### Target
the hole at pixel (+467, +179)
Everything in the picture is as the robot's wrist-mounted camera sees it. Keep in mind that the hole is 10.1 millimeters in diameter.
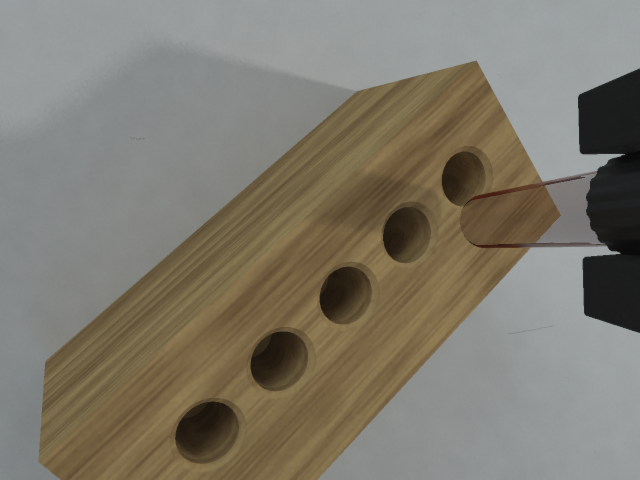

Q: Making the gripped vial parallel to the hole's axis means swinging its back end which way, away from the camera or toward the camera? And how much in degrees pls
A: 13° away

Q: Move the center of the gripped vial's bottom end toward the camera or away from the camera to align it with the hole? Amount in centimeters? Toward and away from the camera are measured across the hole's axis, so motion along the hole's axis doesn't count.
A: 0.12 cm away

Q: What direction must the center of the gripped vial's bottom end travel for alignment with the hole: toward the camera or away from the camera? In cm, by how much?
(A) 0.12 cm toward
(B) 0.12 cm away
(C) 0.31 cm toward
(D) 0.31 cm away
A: B

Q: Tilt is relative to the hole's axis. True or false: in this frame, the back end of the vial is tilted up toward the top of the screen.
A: True

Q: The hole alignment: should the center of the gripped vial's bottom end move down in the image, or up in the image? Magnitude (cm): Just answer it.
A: 0.72 cm up

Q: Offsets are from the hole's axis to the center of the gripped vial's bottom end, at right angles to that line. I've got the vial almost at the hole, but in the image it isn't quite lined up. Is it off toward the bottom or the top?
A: bottom

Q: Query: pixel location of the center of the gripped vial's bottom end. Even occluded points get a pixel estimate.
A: (482, 221)

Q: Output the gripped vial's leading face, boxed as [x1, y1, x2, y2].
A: [460, 197, 503, 245]

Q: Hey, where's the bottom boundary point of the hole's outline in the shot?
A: (464, 206)

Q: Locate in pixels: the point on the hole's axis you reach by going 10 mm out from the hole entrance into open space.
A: (507, 180)

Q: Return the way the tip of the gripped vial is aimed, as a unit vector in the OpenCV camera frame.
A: [-0.21, 0.02, 0.98]

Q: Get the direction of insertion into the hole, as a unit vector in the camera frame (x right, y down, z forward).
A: [-0.42, -0.12, 0.90]

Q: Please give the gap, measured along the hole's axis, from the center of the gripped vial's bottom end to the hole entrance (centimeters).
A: 0.63

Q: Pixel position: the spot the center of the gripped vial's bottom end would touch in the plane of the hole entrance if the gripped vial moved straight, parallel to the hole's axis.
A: (458, 218)

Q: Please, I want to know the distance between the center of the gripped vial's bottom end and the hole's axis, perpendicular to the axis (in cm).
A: 0.73
